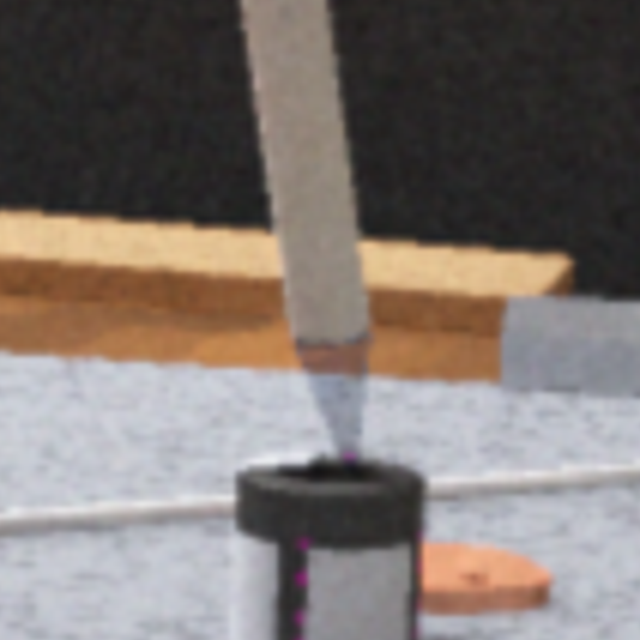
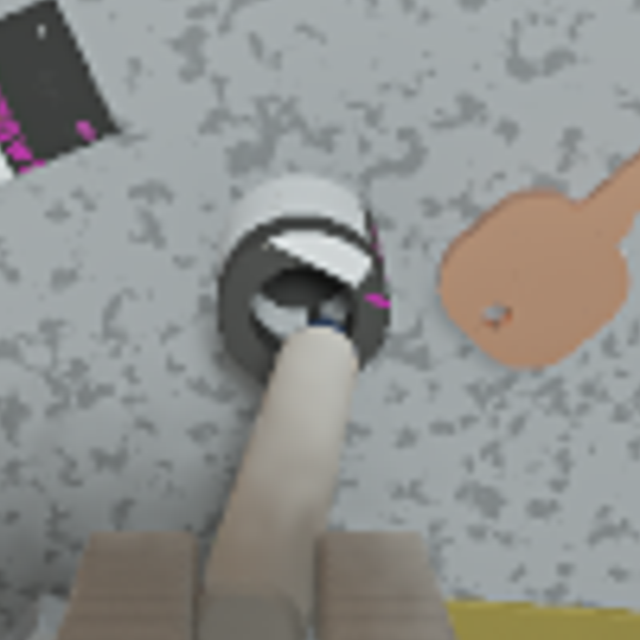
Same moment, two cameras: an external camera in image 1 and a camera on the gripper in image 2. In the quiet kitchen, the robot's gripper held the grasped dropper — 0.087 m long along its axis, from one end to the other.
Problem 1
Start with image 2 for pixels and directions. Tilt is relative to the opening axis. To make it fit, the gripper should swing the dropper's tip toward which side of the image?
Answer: Left
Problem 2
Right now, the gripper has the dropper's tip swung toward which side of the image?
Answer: Right
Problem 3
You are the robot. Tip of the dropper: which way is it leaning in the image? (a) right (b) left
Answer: a
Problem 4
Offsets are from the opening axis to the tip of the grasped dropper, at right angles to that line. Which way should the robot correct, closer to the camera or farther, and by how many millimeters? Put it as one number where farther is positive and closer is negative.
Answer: -1.2 mm
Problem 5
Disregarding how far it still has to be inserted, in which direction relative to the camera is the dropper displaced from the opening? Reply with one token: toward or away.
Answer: away
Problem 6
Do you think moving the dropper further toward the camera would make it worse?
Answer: No
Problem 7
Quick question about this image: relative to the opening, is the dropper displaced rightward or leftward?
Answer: It's displaced rightward.
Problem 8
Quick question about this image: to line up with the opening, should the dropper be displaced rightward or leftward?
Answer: It should be displaced leftward.
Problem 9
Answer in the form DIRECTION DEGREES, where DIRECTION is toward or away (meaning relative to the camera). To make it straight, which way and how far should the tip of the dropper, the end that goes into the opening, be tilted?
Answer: toward 9
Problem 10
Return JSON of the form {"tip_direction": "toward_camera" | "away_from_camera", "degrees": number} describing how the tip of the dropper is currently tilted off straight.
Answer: {"tip_direction": "away_from_camera", "degrees": 9}
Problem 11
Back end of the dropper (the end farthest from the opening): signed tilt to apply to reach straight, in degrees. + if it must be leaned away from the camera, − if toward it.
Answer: 9°
